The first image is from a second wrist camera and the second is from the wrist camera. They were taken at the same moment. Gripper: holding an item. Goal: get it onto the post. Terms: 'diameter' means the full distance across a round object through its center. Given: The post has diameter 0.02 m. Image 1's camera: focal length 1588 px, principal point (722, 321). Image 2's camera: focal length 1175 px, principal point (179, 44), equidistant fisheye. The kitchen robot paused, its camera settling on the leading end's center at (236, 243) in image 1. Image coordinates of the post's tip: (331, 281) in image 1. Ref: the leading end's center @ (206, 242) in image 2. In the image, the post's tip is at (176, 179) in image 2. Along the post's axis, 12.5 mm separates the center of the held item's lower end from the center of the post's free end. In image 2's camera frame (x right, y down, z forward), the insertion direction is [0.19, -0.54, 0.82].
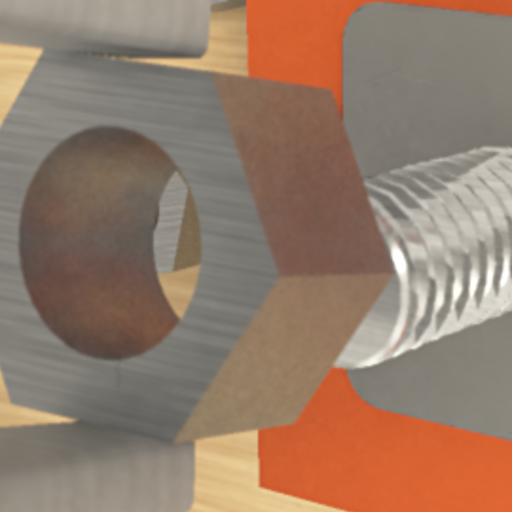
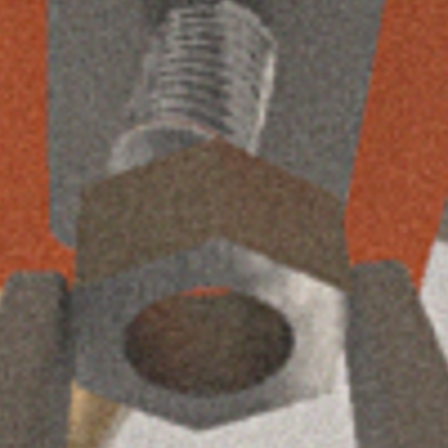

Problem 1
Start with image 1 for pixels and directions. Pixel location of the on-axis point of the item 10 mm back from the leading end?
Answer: (163, 243)
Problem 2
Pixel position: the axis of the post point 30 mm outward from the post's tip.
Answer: (108, 351)
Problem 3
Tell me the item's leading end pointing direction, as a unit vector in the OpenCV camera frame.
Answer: [0.38, -0.04, 0.92]
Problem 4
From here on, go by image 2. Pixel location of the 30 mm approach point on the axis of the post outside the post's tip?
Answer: (127, 338)
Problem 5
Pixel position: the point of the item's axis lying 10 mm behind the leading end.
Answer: (207, 301)
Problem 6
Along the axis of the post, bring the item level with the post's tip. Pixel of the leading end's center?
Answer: (221, 180)
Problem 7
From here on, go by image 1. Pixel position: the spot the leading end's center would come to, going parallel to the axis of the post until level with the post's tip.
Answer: (321, 221)
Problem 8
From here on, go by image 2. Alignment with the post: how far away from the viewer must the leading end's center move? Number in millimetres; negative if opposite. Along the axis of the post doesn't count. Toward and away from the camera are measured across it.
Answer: 2
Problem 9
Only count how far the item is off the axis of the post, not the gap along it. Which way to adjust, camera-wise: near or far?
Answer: Far.
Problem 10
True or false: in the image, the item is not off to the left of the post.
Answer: True
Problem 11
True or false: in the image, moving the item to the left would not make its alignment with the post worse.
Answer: True
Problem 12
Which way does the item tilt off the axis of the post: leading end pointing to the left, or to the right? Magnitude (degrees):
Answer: 11° left
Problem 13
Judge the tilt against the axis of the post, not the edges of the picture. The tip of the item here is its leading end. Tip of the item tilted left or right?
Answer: Left
